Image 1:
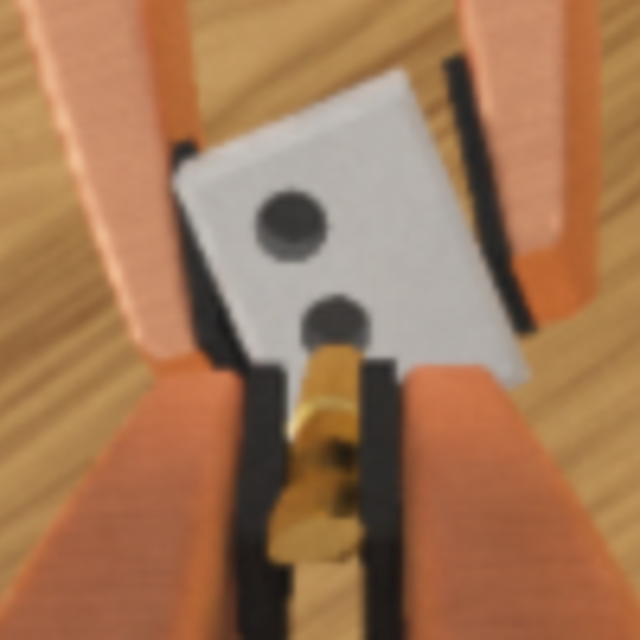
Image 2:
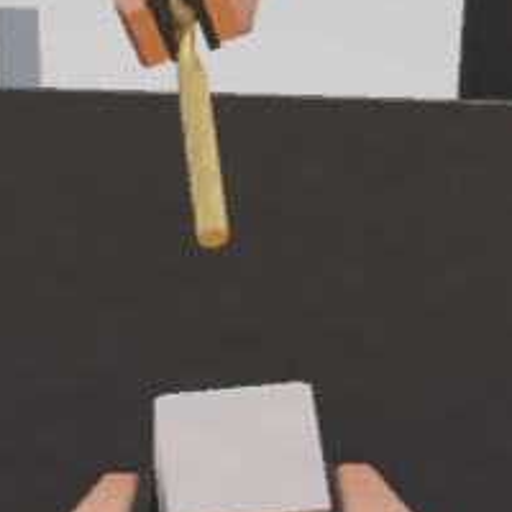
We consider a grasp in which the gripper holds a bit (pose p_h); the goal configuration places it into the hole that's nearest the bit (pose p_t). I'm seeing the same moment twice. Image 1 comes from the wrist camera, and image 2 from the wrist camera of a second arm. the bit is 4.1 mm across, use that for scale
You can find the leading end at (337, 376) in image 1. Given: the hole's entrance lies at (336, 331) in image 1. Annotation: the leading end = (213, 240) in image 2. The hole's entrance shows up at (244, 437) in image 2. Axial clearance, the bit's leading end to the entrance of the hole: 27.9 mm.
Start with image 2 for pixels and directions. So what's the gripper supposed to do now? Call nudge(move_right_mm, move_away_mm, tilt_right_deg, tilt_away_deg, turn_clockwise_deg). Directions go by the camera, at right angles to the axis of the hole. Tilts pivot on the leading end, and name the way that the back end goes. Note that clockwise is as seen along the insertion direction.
nudge(0.3, 1.1, -1, 2, 0)
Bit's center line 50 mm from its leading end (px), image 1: (318, 516)
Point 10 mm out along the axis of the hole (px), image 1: (336, 352)
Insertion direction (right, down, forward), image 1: [0.05, -0.22, 0.97]
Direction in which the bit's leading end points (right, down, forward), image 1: [0.06, -0.19, 0.98]
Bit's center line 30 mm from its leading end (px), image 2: (188, 48)
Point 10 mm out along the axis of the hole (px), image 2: (234, 366)
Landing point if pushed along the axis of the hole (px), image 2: (241, 434)
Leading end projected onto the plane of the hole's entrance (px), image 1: (336, 315)
